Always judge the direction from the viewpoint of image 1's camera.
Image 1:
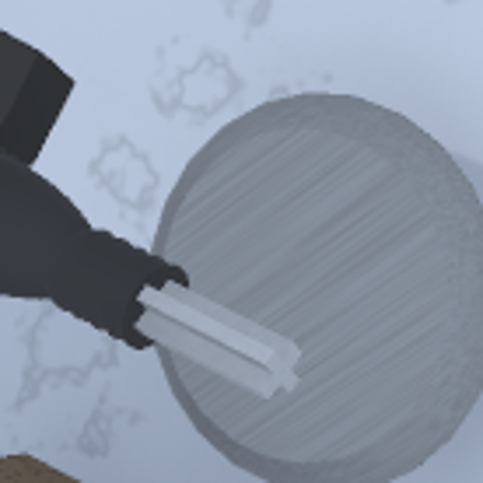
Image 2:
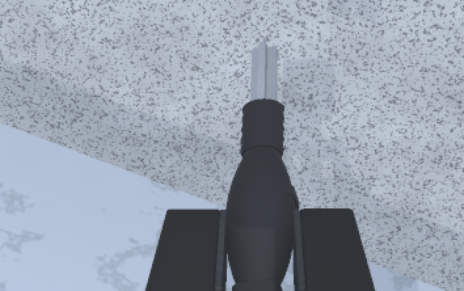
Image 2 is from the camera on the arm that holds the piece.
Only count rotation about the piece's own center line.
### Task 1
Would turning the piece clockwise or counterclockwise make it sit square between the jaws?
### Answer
Counterclockwise
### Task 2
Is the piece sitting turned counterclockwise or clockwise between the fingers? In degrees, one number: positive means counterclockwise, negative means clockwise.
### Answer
-12
